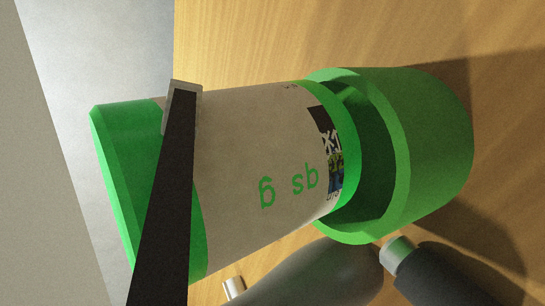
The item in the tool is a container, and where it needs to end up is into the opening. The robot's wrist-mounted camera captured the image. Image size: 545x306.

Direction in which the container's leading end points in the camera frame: [0.80, -0.24, 0.55]
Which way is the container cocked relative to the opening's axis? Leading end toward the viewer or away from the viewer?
Away
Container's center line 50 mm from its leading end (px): [202, 179]
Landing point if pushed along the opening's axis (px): [319, 144]
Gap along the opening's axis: 6 mm
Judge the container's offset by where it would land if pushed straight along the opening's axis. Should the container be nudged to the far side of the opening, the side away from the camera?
No
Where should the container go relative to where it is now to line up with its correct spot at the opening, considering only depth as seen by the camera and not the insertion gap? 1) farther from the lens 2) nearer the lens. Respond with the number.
2
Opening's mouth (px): [327, 158]
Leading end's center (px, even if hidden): [309, 146]
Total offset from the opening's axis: 8 mm
